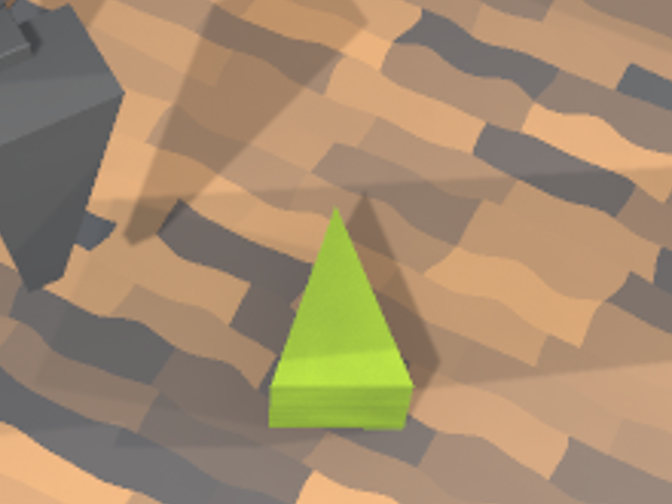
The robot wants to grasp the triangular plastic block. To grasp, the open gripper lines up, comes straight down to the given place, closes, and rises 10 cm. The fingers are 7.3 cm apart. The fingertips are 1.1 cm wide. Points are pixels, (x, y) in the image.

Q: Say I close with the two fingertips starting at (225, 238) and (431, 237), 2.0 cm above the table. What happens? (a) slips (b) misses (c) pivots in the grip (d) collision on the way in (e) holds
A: e
